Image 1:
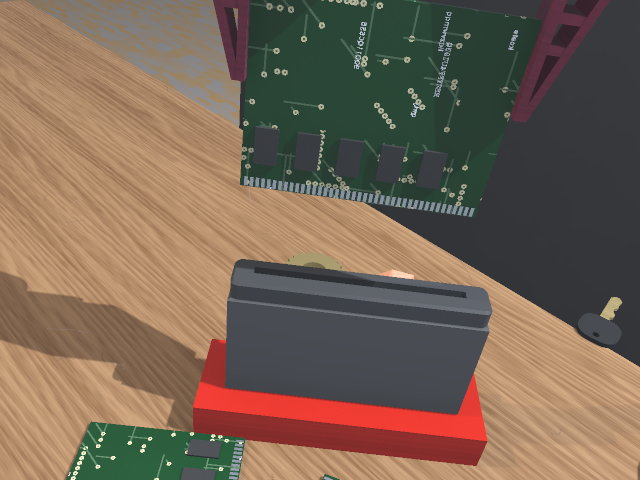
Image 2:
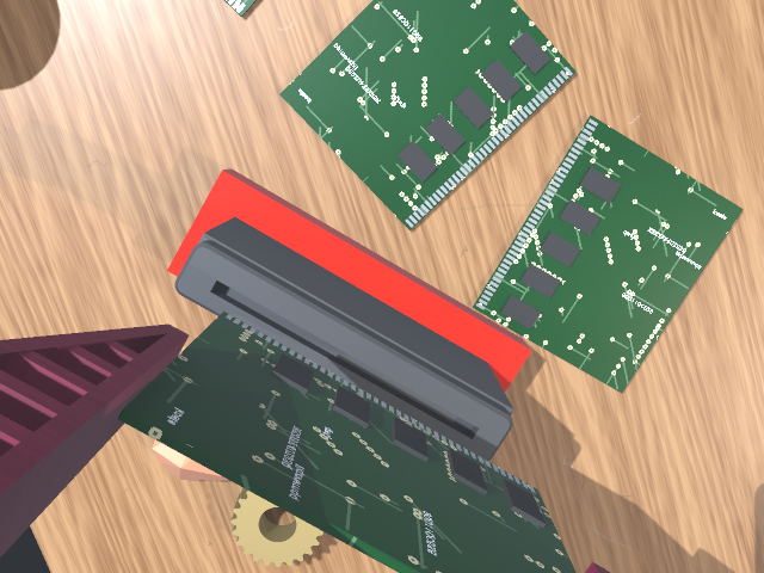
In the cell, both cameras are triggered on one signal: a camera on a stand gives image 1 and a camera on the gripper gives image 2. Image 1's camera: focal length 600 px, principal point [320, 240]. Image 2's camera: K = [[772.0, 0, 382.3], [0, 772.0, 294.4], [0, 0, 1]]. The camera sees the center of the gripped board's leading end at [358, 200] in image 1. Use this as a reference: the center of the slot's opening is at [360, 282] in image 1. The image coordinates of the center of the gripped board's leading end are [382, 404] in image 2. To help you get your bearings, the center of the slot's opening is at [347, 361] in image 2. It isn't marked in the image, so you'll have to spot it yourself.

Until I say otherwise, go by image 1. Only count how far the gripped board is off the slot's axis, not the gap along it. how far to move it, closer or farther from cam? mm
farther, 6.7 mm

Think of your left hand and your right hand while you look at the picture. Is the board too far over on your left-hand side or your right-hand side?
It's too far over on the left-hand side.

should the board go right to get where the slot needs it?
yes

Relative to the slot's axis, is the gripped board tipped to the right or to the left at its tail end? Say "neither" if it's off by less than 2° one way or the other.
neither

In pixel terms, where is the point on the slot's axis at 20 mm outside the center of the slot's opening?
[368, 242]

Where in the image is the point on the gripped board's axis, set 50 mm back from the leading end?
[385, 63]

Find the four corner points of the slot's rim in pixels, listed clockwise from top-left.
[254, 266], [465, 292], [466, 298], [253, 272]

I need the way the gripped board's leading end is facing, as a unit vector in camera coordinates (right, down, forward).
[-0.13, 0.80, 0.59]

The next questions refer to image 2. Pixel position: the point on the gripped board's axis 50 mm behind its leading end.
[382, 499]

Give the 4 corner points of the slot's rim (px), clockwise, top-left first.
[216, 280], [479, 428], [472, 439], [210, 291]

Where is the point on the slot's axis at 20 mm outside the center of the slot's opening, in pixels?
[345, 382]

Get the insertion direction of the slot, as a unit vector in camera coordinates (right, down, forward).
[-0.02, -0.19, 0.98]

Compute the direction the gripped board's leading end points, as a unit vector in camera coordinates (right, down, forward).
[0.00, -0.18, 0.98]

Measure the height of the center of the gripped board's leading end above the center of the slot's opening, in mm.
42.0 mm

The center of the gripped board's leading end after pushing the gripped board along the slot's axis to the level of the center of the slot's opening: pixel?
[379, 356]

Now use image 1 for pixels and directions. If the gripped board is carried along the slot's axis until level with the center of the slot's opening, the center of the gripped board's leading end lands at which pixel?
[342, 290]
